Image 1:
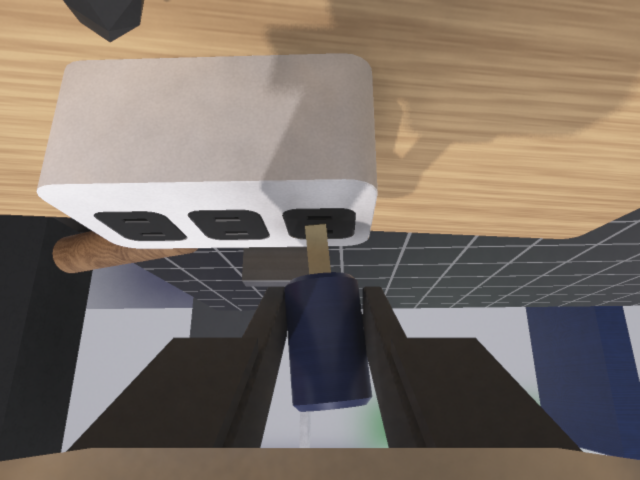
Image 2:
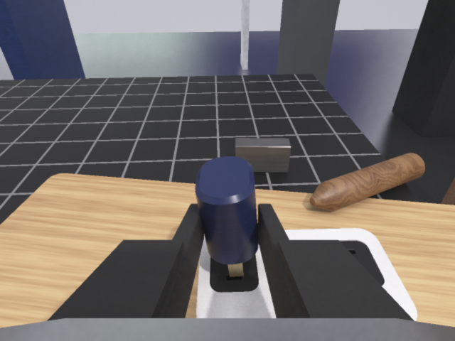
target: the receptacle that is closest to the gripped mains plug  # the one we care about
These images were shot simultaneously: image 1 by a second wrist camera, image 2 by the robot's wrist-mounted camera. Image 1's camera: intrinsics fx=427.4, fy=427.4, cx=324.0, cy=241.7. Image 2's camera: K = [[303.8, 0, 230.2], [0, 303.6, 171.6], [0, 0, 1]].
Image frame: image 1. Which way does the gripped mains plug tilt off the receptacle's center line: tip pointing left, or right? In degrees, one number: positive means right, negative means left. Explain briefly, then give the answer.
Tip at (315, 232)
50 mm back along its center line: (332, 399)
If it were straight, that would be at (315, 400)
The difference has a component of 17.0 px right
At about 3.58 px/mm, that's 17.0 / 3.58 = 4.7 mm
Its rear end leans asin(4.7 / 50) = 5° that way, so its tip points left
=> -5
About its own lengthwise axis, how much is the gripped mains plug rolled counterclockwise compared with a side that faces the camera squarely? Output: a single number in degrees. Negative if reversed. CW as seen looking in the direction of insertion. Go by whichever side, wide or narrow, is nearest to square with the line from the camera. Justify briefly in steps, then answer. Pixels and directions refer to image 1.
Across its tip, its midline runs from (305, 232) to (325, 231)
Square to the camera, that would run from (305, 233) to (325, 231)
So it's rolled about 1° clockwise
=> -1
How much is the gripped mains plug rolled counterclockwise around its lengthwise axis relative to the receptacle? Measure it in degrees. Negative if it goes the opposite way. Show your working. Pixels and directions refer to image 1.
Across its tip, its midline runs from (305, 232) to (325, 231)
Matched to the receptacle, that would run from (305, 233) to (325, 231)
So it's rolled about 2° clockwise
=> -2
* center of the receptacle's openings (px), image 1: (320, 225)
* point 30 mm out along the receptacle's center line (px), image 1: (320, 319)
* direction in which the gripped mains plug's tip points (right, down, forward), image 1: [-0.10, -0.94, 0.32]
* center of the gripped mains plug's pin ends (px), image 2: (236, 263)
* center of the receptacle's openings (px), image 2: (233, 265)
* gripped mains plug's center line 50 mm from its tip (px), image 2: (224, 179)
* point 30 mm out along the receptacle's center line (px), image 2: (233, 220)
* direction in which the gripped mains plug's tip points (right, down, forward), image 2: [0.10, 0.81, 0.58]
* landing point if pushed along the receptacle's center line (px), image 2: (236, 267)
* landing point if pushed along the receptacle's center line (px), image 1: (315, 224)
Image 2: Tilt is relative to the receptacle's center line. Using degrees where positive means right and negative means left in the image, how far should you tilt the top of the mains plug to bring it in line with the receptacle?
5°
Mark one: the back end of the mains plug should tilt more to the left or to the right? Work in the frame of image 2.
right
